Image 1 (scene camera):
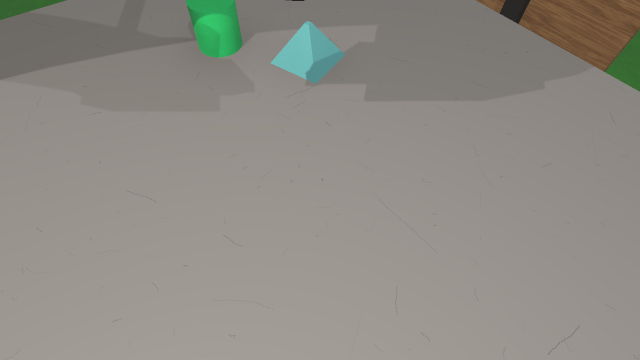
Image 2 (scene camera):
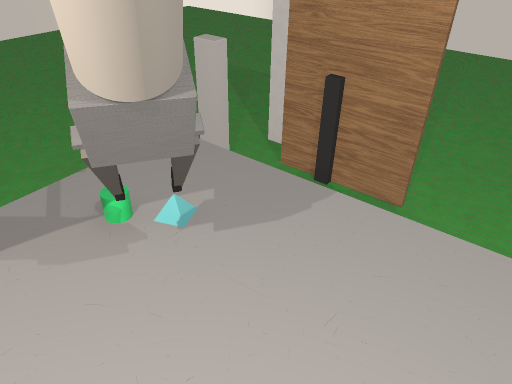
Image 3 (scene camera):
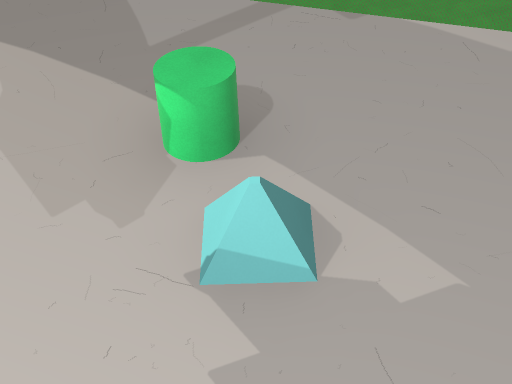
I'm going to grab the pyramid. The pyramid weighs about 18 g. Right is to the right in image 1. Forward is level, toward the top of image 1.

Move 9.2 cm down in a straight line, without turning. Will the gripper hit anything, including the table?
No
